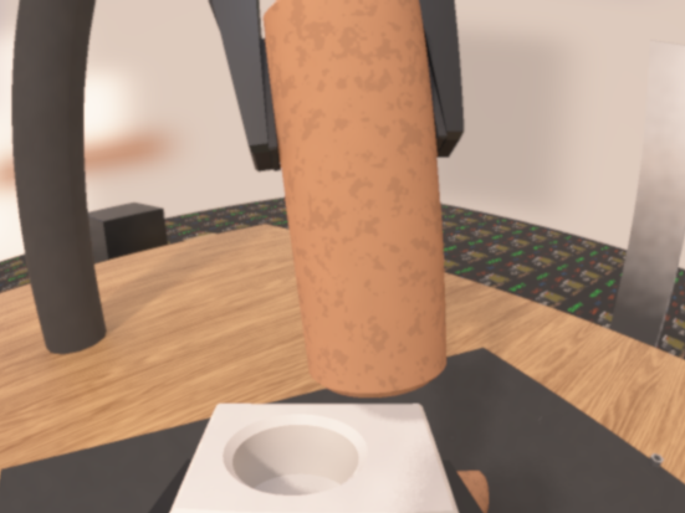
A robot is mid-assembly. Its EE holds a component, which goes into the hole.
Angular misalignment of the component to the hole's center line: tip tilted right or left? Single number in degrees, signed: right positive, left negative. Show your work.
Tip at (378, 369)
50 mm back along its center line: (355, 128)
If it were straight, that would be at (384, 127)
The difference has a component of 29.1 px left
At about 5.3 px/mm, that's 29.1 / 5.3 = 5.5 mm
Its rear end leans asin(5.5 / 50) = 6° that way, so its tip points right
=> 6
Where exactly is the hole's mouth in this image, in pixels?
(295, 449)
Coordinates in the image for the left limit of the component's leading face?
(319, 375)
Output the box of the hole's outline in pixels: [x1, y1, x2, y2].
[231, 418, 358, 489]
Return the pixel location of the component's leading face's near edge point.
(383, 396)
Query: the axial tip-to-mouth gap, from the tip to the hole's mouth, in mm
19.8
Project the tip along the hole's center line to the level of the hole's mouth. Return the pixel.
(374, 446)
